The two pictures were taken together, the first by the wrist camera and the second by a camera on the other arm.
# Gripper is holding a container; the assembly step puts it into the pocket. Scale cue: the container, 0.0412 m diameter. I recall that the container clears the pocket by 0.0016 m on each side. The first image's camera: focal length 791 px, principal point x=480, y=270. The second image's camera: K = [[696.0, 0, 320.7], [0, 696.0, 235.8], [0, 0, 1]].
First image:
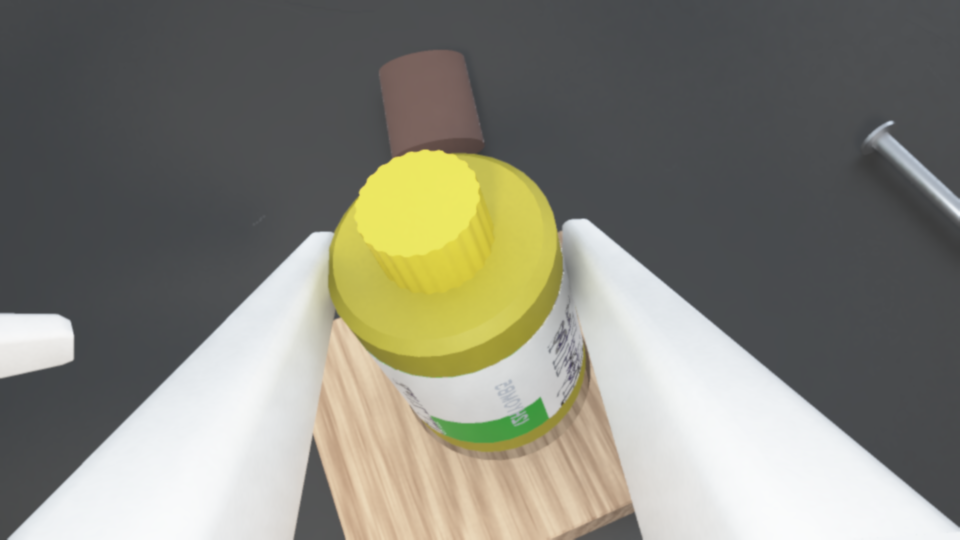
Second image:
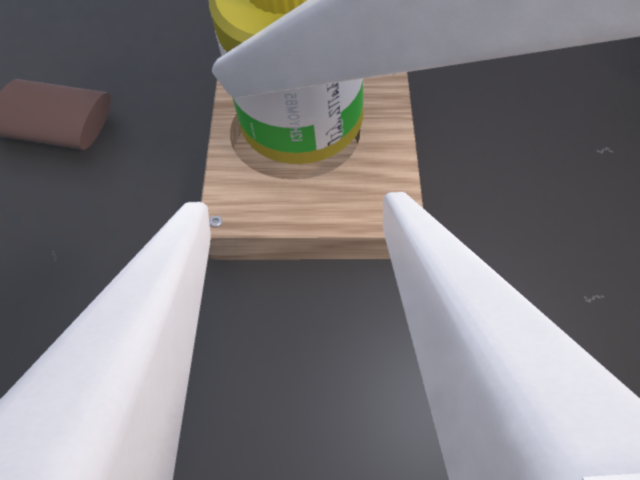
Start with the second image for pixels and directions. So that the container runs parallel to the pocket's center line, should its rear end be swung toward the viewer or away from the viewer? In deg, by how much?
7° away
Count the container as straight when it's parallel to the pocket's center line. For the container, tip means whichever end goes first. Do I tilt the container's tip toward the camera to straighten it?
Yes.
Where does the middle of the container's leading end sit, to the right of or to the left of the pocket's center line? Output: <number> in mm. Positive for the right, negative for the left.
2.4
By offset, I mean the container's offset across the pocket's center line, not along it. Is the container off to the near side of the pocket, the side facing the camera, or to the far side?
near
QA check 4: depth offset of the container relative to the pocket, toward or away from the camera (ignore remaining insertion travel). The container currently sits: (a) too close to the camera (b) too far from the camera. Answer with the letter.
a
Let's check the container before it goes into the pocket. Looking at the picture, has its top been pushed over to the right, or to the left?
Left
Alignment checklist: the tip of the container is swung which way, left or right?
right
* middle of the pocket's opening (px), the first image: x=496, y=368
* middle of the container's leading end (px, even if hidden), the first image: x=496, y=366
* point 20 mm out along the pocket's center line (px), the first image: x=491, y=331
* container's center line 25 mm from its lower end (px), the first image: x=472, y=317
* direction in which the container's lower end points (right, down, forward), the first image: [0.21, 0.50, 0.84]
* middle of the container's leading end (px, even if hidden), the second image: x=301, y=117
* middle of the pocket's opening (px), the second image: x=295, y=130
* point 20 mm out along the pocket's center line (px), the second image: x=293, y=85
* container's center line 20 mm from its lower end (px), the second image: x=296, y=75
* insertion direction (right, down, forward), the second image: [0.00, 0.60, 0.80]
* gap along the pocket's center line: 6.9 mm
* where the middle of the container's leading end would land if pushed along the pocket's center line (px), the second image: x=302, y=131
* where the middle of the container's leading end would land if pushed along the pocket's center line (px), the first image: x=497, y=378
